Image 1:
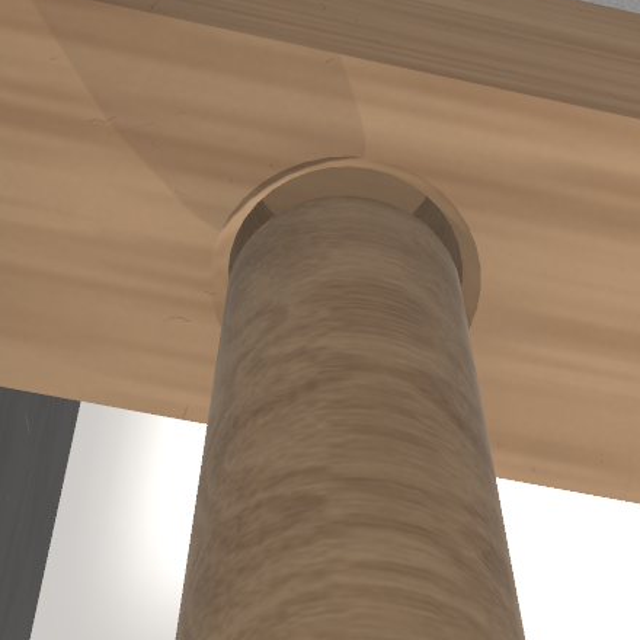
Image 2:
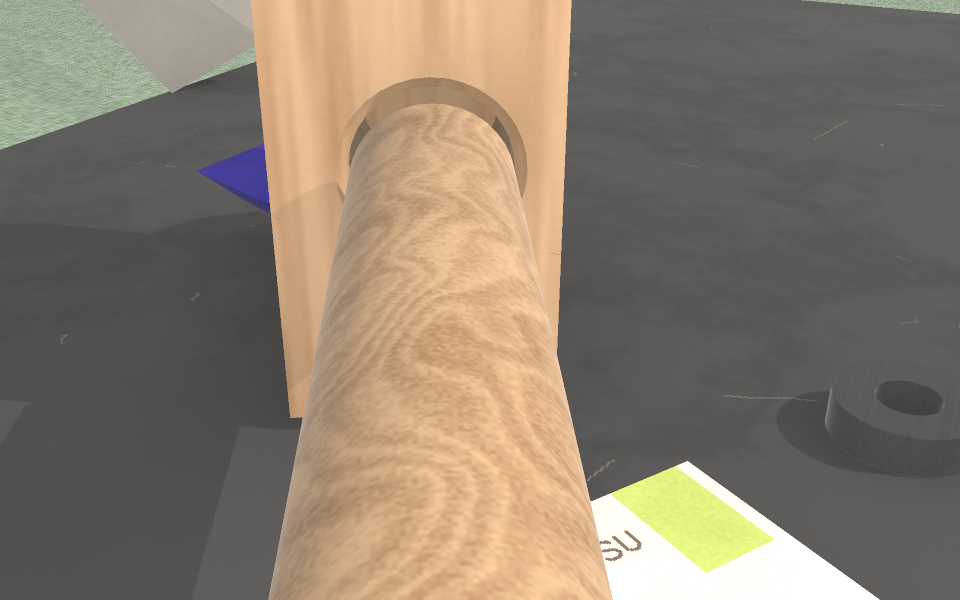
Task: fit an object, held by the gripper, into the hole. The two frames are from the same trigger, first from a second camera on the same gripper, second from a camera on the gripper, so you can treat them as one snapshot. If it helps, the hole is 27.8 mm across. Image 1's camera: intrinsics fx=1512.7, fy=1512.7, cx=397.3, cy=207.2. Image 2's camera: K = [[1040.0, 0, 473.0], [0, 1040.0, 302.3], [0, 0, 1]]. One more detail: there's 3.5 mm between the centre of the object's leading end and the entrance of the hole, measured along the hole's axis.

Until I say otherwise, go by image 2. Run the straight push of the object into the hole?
Yes. It's lined up and straight, so guide it straight in.
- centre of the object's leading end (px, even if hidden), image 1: (344, 296)
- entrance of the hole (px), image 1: (345, 283)
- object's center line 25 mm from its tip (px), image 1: (346, 405)
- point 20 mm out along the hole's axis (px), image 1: (347, 364)
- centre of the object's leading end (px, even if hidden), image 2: (432, 180)
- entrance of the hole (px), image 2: (431, 172)
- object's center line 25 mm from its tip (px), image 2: (433, 242)
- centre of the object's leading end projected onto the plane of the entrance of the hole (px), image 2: (432, 173)
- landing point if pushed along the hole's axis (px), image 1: (344, 283)
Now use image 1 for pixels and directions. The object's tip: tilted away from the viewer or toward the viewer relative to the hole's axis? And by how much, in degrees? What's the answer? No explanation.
0 deg
